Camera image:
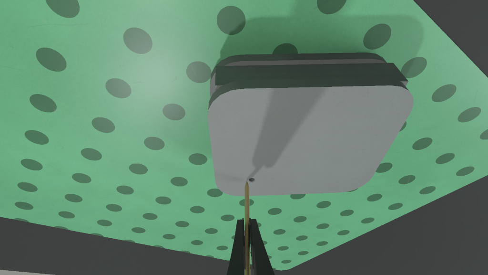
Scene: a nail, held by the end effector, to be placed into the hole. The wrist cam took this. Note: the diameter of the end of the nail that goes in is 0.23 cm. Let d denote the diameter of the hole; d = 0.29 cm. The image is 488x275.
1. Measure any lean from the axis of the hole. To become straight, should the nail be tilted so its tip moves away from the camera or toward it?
It should be tilted so its tip moves away from the camera.
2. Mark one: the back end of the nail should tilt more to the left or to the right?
right
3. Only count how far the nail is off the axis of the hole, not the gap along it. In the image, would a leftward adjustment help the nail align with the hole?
No
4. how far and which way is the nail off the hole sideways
2.5 mm left
